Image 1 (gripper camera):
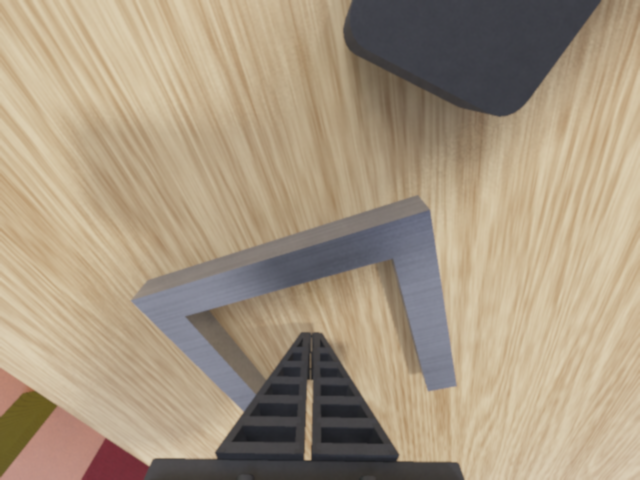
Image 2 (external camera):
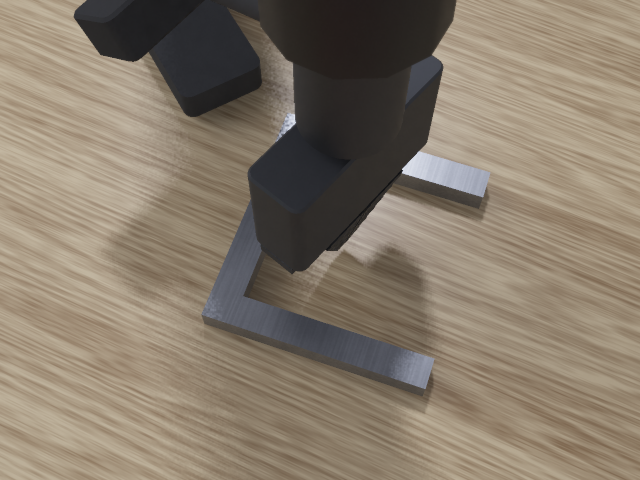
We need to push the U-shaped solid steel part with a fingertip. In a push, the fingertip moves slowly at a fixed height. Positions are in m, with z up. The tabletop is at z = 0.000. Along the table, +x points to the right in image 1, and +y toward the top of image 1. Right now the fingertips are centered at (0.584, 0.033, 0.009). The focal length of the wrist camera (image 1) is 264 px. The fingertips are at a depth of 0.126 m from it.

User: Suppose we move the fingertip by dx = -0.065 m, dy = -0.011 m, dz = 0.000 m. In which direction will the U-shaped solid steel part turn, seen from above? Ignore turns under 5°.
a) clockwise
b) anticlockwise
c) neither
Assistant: c

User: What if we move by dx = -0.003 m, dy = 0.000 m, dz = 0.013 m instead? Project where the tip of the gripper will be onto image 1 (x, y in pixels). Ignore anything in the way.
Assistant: (304, 359)

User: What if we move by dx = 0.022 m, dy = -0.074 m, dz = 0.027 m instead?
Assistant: (353, 467)
